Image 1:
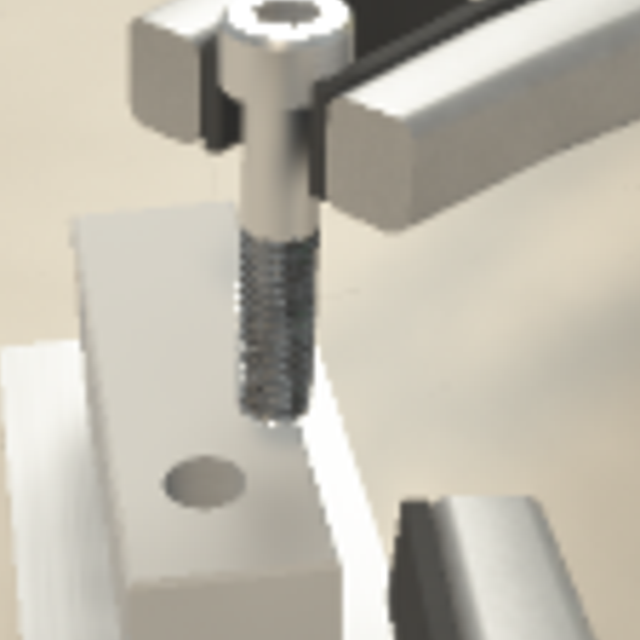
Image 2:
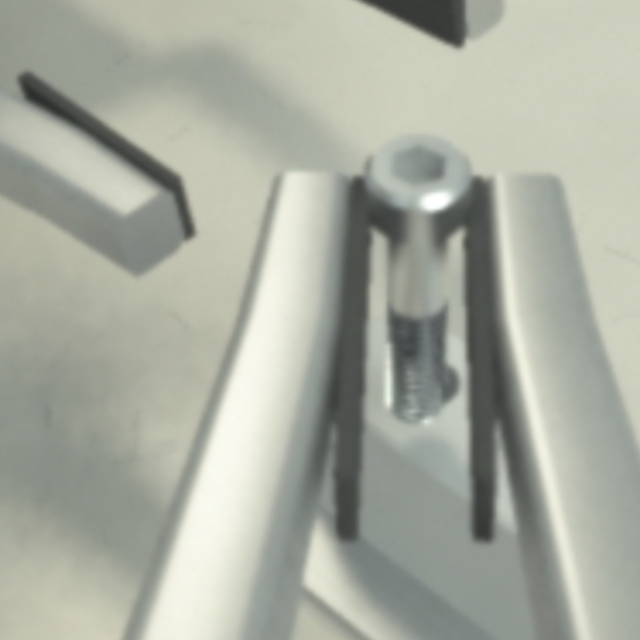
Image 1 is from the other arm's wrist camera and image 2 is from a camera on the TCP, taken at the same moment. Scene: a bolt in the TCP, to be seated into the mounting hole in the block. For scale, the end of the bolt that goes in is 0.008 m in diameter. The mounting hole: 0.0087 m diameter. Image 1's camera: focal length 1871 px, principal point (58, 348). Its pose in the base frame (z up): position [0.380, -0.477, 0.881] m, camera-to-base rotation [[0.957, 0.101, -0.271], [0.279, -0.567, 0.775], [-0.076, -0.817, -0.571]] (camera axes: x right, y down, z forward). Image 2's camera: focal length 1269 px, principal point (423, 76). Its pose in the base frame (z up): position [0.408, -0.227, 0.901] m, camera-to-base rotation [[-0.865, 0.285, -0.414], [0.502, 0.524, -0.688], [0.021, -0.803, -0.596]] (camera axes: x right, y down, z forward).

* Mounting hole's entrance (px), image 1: (204, 482)
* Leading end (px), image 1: (274, 404)
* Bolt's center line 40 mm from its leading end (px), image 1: (285, 48)
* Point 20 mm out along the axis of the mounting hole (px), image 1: (198, 322)
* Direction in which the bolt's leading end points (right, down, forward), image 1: [0.04, 0.83, 0.56]
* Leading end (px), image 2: (416, 402)
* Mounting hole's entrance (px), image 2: (430, 382)
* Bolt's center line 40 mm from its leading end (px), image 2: (417, 188)
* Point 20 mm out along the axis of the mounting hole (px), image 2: (434, 284)
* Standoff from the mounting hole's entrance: 6.2 mm
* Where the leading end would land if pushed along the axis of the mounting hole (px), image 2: (415, 431)
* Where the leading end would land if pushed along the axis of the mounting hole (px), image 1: (275, 451)

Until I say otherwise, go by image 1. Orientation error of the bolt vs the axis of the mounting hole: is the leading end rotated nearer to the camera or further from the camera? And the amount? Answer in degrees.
Nearer, 1 deg

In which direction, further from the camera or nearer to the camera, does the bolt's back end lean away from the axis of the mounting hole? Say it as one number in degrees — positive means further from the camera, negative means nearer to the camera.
1

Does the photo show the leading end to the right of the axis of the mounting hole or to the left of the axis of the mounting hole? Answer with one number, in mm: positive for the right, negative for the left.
7.4

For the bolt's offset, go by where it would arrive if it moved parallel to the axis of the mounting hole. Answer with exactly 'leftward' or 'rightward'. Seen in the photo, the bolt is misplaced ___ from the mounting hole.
rightward

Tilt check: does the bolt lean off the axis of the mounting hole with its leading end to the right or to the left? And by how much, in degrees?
Left, 2 deg

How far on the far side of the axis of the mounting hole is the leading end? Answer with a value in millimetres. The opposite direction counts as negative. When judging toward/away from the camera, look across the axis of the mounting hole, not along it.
4.8
